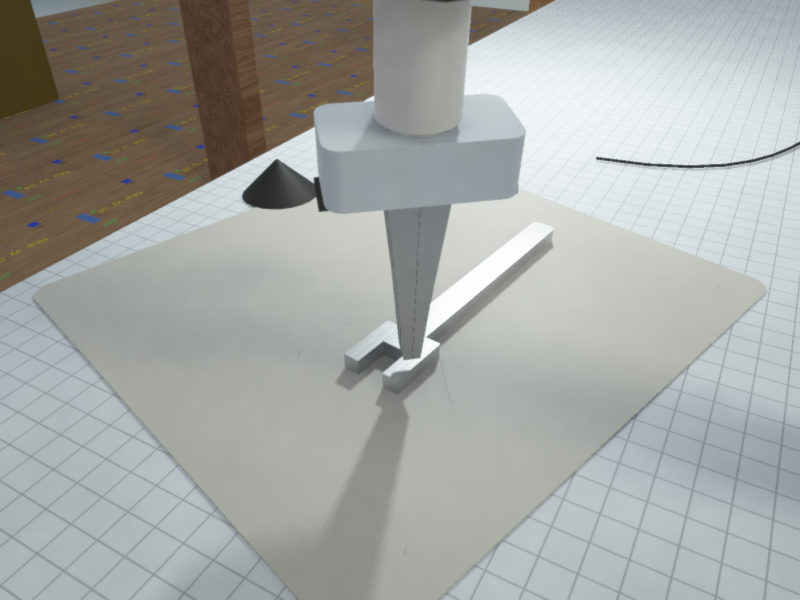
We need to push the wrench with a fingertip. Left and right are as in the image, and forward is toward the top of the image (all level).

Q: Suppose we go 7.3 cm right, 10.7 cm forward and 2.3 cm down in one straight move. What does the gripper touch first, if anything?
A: The wrench
